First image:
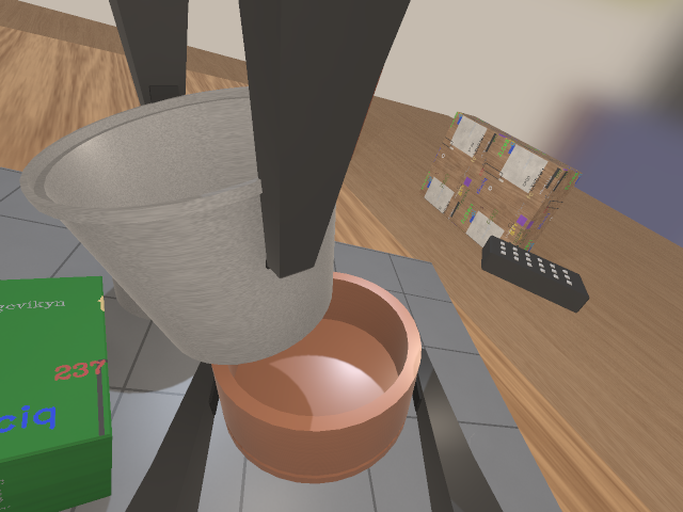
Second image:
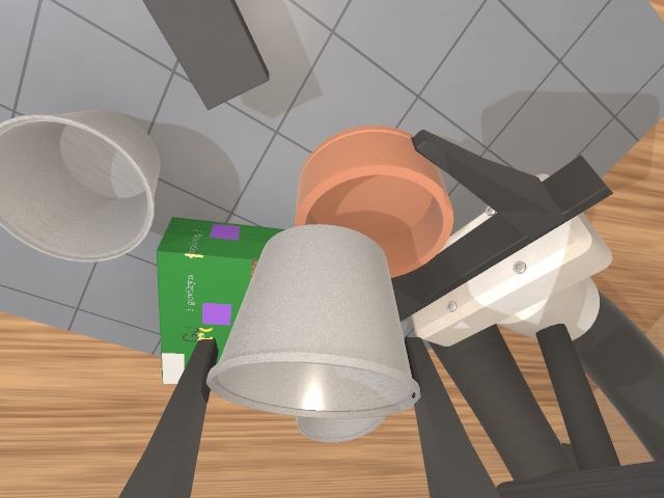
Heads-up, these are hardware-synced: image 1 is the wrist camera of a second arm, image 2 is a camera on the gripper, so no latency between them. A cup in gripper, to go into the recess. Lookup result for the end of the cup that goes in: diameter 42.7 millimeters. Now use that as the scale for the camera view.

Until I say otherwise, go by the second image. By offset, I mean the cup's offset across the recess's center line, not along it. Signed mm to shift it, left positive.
-17.1 mm

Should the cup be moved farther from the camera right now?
No

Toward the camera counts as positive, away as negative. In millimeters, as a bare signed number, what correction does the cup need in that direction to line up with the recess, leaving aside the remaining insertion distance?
8.2

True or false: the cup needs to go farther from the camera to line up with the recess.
False

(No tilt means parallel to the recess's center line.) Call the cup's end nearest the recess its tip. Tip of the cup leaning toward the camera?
Yes

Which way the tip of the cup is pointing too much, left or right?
It points too much to the right.

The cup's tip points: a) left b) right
b
